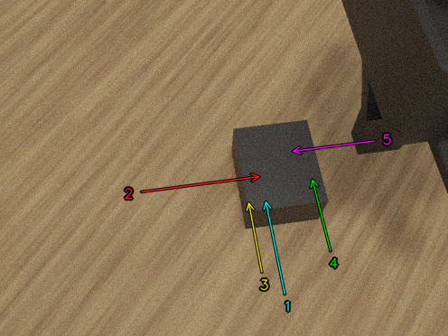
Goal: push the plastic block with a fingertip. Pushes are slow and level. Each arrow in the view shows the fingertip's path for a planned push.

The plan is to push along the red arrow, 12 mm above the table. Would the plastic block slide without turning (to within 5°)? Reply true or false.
true
